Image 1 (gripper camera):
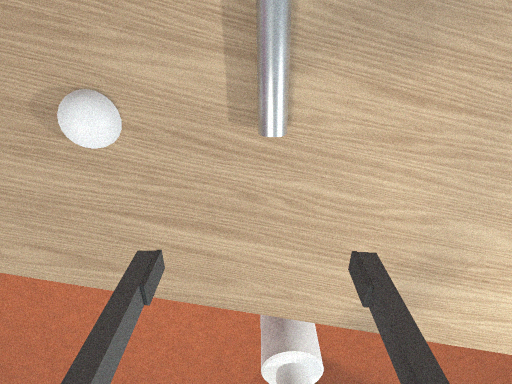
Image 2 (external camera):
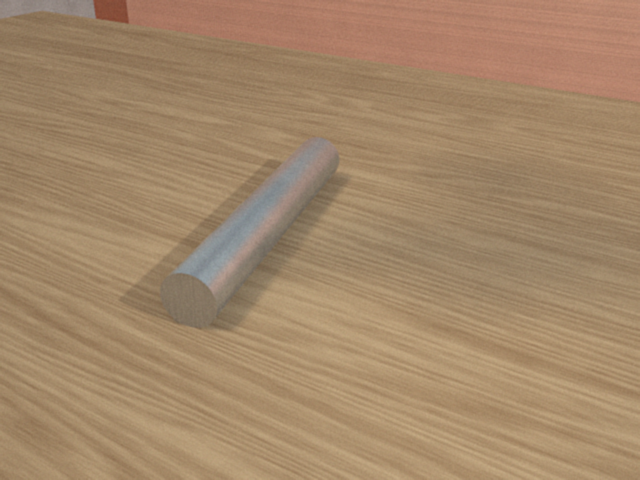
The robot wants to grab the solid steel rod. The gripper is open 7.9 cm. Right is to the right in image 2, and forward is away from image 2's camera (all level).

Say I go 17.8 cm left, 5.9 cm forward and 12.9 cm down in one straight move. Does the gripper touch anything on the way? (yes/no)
no
